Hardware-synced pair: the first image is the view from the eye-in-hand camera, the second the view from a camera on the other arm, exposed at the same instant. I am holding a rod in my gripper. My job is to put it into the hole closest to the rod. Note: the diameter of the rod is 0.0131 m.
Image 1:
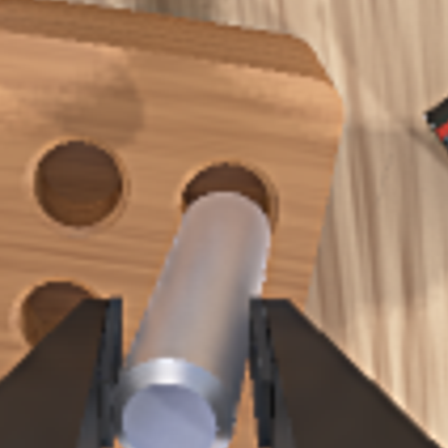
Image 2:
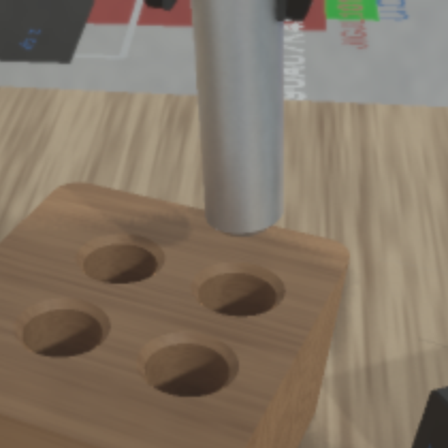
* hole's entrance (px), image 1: (225, 209)
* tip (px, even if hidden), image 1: (226, 231)
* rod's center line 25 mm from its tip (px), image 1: (206, 300)
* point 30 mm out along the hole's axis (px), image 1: (233, 282)
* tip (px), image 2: (244, 222)
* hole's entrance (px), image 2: (237, 288)
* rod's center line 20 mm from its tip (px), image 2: (240, 103)
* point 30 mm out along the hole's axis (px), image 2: (257, 123)
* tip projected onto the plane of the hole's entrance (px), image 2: (237, 285)
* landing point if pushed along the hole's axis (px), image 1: (223, 203)

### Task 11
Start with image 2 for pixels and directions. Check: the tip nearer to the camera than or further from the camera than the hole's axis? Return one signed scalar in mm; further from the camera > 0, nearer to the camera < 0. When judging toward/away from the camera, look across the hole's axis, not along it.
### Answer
0.9

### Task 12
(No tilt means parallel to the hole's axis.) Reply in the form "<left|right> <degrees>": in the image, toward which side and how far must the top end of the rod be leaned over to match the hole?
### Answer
right 8

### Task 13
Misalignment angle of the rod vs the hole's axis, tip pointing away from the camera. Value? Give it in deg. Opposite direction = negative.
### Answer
-1
